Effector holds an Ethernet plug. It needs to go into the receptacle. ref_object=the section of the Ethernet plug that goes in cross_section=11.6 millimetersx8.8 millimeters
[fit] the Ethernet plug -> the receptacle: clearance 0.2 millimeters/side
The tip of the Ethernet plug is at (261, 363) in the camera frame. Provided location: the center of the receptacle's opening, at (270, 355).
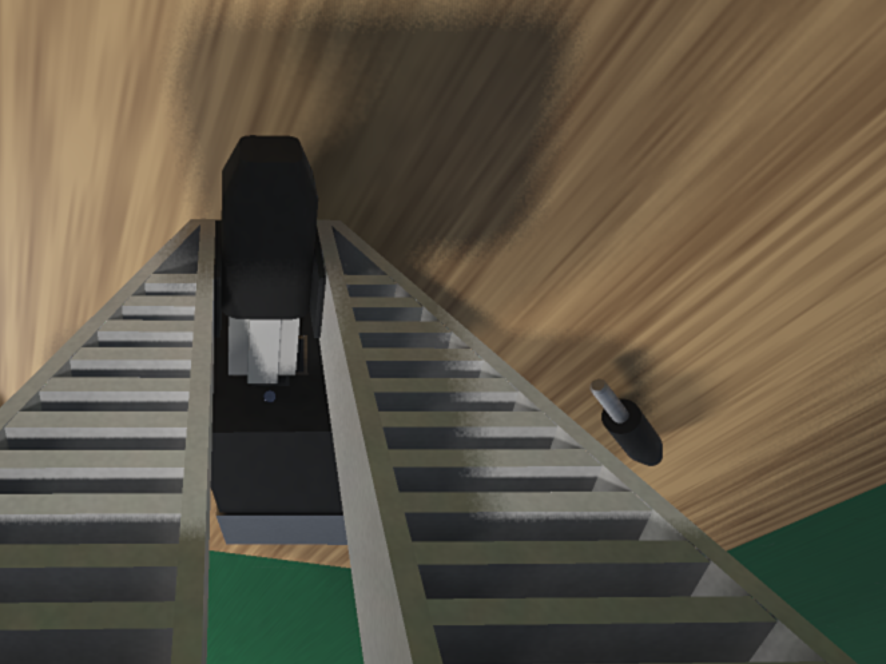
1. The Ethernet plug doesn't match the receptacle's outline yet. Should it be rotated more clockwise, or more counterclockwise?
It should be rotated more clockwise.
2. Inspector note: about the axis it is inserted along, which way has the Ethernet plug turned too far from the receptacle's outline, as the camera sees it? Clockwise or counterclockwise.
counterclockwise
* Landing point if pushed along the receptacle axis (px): (262, 371)
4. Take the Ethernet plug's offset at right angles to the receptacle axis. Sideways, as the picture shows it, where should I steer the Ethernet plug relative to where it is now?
Further right
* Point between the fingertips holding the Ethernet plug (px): (264, 248)
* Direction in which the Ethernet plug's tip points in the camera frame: [-0.03, 0.83, 0.56]
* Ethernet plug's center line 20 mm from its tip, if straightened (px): (250, 296)
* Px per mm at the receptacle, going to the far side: 4.6
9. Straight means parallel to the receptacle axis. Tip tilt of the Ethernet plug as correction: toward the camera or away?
As correction, the tip should be tilted 16° away from the camera.
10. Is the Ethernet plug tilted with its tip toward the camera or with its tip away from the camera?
It's tilted 16° with its tip toward the camera.
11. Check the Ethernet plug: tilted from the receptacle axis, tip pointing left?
Yes
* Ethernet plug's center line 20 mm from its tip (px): (265, 270)
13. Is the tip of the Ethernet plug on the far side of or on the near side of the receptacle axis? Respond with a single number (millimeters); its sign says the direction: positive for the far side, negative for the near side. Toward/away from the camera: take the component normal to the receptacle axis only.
-3.1
